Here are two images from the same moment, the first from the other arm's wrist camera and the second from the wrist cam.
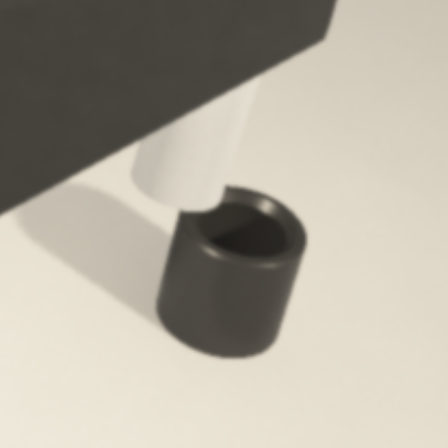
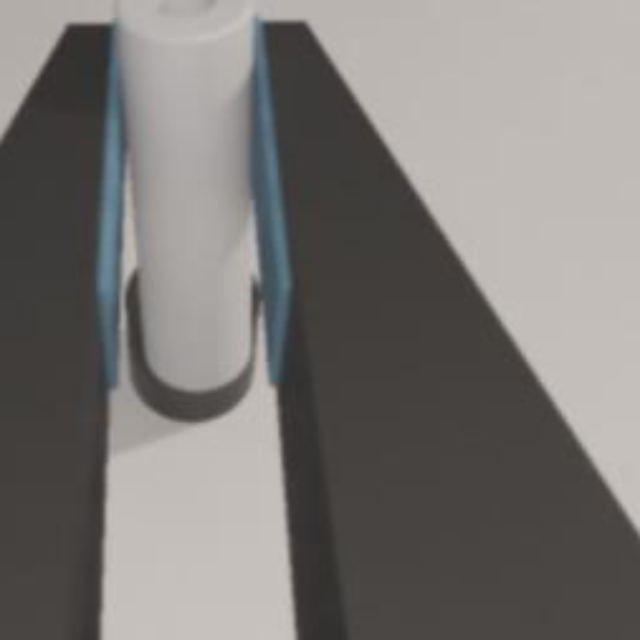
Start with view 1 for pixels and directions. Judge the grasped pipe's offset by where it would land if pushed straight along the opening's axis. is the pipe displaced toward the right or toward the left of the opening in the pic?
toward the left
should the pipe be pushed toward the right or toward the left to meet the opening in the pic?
toward the right
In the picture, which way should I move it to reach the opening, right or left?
right
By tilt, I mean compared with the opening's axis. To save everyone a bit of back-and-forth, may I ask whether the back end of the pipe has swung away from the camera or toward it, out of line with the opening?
Away
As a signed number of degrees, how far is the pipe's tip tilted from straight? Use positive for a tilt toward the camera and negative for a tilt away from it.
+5°
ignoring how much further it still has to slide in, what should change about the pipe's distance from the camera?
make it farther
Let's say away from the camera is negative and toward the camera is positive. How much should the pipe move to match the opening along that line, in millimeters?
-11 mm
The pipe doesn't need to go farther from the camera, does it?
Yes, it does.
